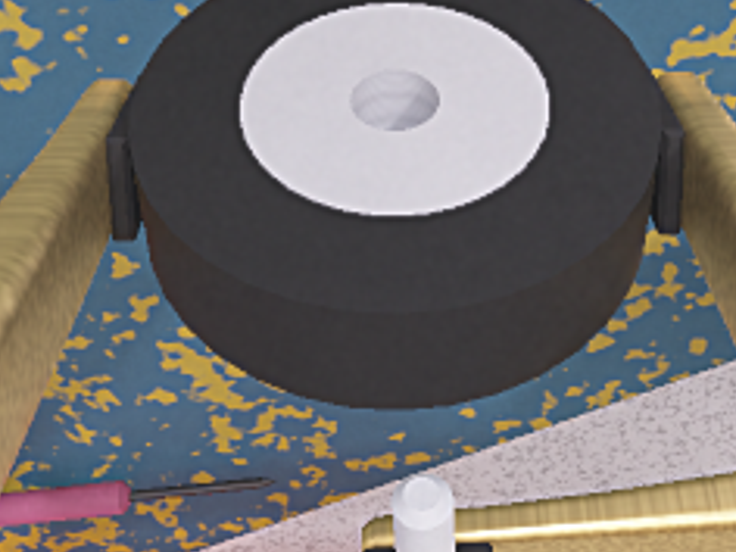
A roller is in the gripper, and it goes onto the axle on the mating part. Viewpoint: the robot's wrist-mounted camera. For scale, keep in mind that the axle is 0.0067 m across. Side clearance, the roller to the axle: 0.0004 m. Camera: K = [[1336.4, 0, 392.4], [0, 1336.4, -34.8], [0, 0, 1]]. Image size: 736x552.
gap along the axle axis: 43.1 mm
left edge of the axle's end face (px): (403, 495)
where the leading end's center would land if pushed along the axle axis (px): (413, 476)
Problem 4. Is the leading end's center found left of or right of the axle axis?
left
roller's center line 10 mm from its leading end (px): (395, 119)
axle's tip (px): (421, 493)
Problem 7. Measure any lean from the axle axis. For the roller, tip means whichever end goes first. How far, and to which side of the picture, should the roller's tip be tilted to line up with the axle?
2° to the right
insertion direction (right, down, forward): [0.05, 0.80, 0.60]
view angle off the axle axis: 31°
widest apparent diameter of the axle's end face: 37 px
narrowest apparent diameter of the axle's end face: 34 px
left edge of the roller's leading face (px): (148, 210)
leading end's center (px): (396, 201)
